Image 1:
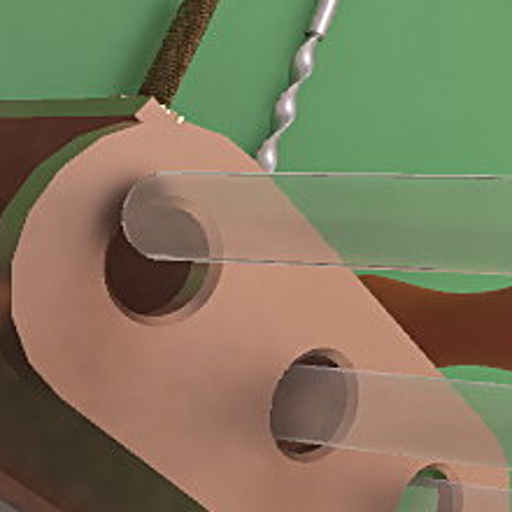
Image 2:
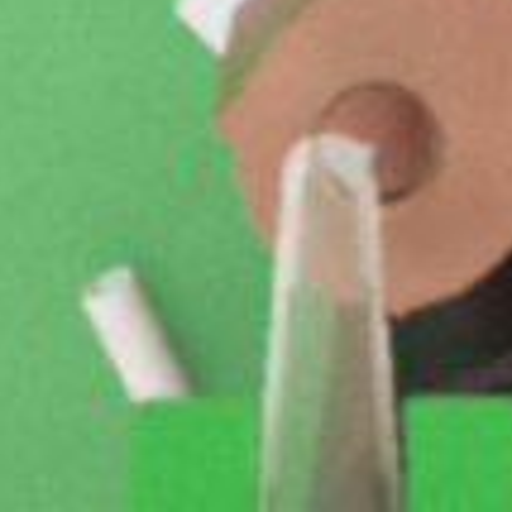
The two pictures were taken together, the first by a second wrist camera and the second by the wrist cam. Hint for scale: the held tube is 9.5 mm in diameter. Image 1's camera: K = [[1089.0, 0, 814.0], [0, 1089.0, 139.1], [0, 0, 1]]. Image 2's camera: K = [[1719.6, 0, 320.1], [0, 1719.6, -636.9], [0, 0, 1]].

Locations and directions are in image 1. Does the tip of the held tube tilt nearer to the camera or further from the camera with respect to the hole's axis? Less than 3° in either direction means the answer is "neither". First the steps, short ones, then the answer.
Tip at (158, 215)
30 mm back along its center line: (392, 221)
If it were straight, that would be at (376, 221)
The difference has a component of 17.3 px further from the camera
At about 7.56 px/mm, that's 17.3 / 7.56 = 2.3 mm
Its rear end leans asin(2.3 / 30) = 4° that way, so its tip points nearer to the camera
So: Nearer

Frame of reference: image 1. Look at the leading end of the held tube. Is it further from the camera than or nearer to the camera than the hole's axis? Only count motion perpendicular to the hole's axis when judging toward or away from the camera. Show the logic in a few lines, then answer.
Image 1: tip at (158, 215), hole at (166, 260)
Image 2: tip at (329, 177), hole at (378, 150)
Let g be the gap along the axis, d the offset away from image 1's camera, and s the offset downward in image 1
s ≈ -4.9 mm
In image 1 it looks -1.4 mm out along the axis: 0.61 g + 0.79 d + 0.02 s = -1.4
In image 2 it looks 2.3 mm out along the axis: 0.36 g - 0.92 d + 0.17 s = 2.3
Solving: g = 1.5 mm, d = -2.8 mm
So: Nearer

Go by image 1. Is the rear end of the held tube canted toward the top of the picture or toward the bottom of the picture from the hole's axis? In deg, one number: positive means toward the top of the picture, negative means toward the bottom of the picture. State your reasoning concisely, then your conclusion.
Tip at (158, 215)
30 mm back along its center line: (392, 221)
If it were straight, that would be at (376, 221)
The difference has a component of 1.4 px toward the top of the picture
At about 10.3 px/mm, that's 1.4 / 10.3 = 0.1 mm
Its rear end leans asin(0.1 / 30) = 0° that way
So: 0
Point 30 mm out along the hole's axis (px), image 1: (380, 272)
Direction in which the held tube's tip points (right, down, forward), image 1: [-0.95, 0.00, 0.30]
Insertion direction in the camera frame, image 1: [-0.93, 0.00, 0.37]
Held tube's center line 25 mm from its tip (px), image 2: (329, 268)
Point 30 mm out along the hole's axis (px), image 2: (386, 284)
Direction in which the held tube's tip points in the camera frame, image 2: [0.00, 0.14, 0.99]
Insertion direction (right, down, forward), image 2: [0.01, 0.06, 1.00]
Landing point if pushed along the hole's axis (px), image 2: (329, 171)
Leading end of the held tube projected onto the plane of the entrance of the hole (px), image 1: (147, 214)
